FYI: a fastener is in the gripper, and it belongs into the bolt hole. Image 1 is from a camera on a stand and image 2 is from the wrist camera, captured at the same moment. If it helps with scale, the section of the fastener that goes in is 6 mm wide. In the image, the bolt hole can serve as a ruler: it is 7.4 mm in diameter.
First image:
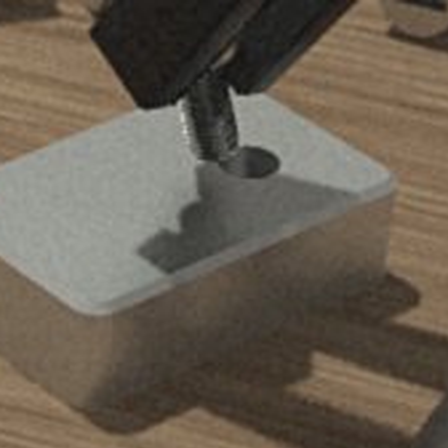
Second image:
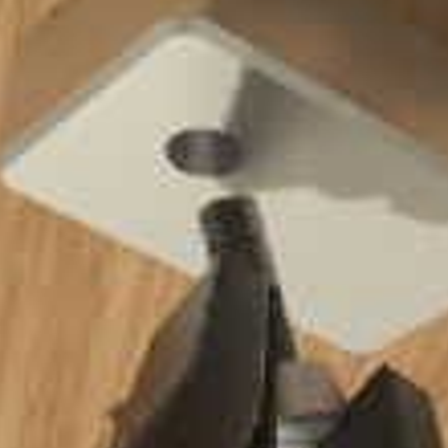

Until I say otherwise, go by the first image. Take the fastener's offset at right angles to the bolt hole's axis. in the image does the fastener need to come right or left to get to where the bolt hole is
right

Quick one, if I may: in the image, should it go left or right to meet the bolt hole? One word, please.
right

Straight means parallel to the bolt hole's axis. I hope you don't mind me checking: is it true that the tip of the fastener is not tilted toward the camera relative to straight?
Yes

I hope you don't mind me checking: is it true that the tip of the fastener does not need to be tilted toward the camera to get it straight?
No

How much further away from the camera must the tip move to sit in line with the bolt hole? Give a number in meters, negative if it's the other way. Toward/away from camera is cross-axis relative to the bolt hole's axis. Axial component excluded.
0.0017

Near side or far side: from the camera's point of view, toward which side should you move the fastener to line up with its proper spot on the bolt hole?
Far side
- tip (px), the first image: (214, 144)
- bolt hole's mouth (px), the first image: (249, 162)
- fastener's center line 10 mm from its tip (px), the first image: (202, 86)
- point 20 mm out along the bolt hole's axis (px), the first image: (266, 11)
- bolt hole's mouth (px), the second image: (204, 153)
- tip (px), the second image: (226, 207)
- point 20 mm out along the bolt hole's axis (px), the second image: (185, 343)
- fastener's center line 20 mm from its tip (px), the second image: (280, 410)
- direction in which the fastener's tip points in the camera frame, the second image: [-0.25, -0.90, 0.36]
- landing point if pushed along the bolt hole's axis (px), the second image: (229, 180)
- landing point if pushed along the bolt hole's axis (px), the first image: (212, 167)

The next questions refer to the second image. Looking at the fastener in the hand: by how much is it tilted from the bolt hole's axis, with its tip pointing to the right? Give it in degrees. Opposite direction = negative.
-19

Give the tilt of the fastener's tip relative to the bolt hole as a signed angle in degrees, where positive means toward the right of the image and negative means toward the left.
-19°
